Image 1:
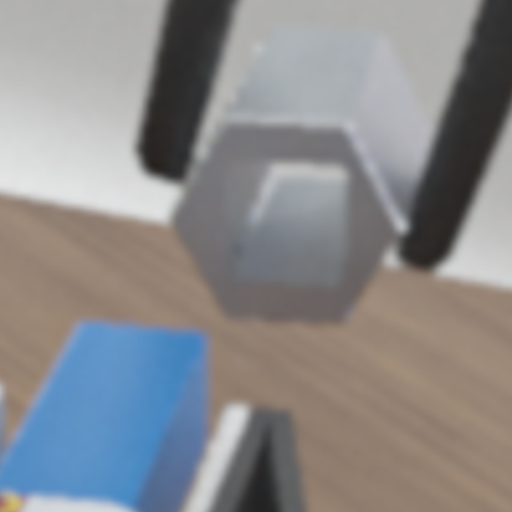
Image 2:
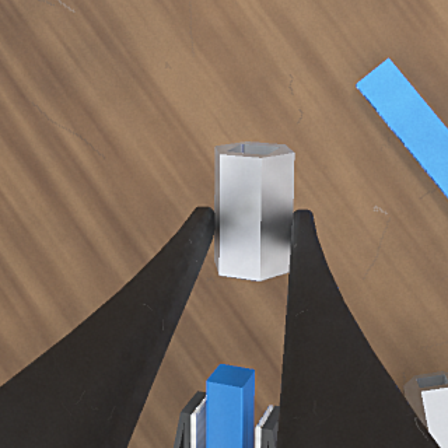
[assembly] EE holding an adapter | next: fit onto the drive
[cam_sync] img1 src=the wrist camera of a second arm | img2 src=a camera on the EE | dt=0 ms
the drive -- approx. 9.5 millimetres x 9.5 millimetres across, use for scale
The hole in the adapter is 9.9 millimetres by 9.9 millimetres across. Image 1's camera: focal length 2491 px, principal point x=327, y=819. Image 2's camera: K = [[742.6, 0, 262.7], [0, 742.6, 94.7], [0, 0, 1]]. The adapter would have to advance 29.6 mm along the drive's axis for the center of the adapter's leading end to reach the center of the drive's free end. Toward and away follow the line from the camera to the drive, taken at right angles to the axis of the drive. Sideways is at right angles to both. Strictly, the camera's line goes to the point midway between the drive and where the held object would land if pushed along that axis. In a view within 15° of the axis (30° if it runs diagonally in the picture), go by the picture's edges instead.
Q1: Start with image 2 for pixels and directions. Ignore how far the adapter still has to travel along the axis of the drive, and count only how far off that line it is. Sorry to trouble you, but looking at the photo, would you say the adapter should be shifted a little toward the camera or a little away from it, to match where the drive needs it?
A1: away

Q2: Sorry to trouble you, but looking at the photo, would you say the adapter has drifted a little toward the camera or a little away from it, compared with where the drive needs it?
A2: toward

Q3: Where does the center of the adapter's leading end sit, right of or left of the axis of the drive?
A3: right

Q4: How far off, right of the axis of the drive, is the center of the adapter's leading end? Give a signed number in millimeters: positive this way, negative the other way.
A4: 5

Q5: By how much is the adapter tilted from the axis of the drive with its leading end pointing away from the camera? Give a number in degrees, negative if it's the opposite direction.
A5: 0
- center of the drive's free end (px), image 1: x=142, y=389
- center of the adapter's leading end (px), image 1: x=284, y=223
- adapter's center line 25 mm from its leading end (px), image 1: x=321, y=134
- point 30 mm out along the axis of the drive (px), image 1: x=207, y=252
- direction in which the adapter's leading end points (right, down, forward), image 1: [-0.12, 0.52, -0.85]
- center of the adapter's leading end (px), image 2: x=252, y=266
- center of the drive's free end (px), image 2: x=231, y=375
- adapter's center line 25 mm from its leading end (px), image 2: x=253, y=162
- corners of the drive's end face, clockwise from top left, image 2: x=220, y=363, x=255, y=369, x=242, y=388, x=205, y=381
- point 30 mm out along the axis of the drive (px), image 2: x=232, y=258
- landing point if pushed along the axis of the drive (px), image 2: x=251, y=385
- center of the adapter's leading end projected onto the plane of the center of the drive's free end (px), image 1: x=229, y=357

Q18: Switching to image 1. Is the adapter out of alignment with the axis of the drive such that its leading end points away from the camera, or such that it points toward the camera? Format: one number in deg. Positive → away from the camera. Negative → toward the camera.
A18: 0

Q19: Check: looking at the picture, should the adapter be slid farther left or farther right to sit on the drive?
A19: Farther left

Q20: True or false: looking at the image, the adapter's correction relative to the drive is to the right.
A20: False
